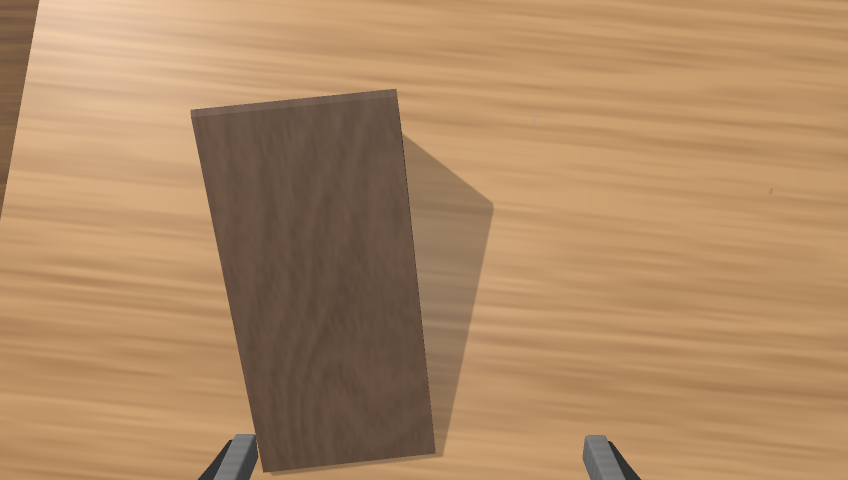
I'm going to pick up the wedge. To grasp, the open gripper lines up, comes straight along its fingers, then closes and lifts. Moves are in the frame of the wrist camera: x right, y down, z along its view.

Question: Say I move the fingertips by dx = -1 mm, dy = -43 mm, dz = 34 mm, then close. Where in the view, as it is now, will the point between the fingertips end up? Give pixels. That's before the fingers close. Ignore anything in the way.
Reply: (418, 259)

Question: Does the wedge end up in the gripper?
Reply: No
